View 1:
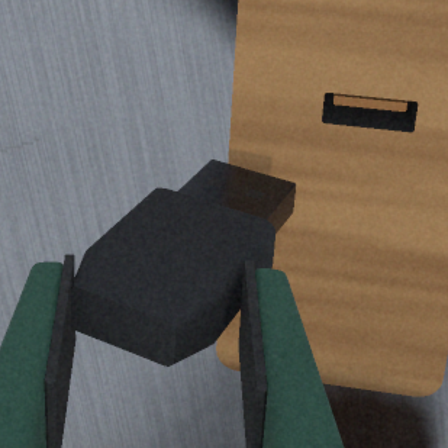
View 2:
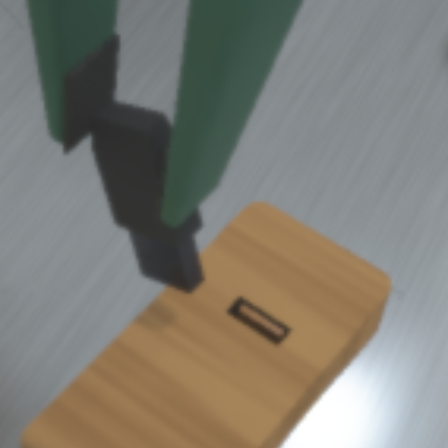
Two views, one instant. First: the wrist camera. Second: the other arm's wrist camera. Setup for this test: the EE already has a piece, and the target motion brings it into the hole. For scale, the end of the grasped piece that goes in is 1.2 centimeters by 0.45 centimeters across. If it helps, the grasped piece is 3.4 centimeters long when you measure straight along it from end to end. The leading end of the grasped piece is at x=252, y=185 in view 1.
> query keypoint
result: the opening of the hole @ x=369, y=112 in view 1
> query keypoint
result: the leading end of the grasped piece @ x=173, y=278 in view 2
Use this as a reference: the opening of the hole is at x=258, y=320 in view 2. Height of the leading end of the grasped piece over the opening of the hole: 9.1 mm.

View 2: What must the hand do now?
Tilt the piece's tail end 13 deg right and 14 deg closer to the camera, pivoting on its leading end. Move the piece 16.1 mm right and 2.1 mm closer to the camera. Then push it straight in.
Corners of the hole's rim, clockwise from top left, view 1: x=324, y=92, x=418, y=101, x=414, y=132, x=321, y=123
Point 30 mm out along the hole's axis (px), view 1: x=376, y=248
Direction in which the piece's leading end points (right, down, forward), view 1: [0.48, -0.27, 0.84]
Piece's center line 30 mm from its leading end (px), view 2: x=134, y=137
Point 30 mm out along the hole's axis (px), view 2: x=271, y=218
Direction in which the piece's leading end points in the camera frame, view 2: [0.22, 0.74, 0.64]
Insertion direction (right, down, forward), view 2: [0.02, 0.56, 0.83]
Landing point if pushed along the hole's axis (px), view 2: x=173, y=306
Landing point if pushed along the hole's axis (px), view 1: x=257, y=149
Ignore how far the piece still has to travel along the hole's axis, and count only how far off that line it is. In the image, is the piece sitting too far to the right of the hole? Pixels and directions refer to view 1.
No
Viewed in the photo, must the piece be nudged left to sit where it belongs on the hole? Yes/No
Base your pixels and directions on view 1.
No
